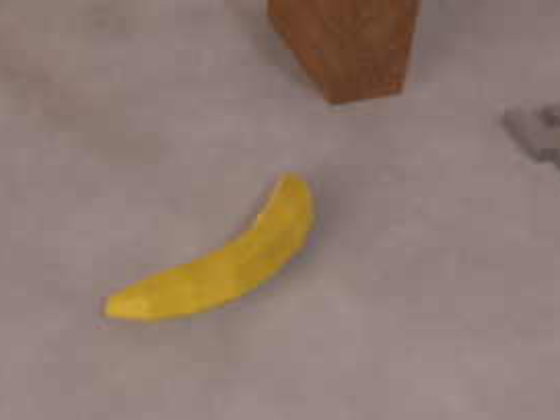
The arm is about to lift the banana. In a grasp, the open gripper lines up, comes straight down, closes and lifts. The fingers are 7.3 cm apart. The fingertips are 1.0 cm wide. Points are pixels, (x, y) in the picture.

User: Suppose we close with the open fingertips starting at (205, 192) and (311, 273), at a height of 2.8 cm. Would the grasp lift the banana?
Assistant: No.
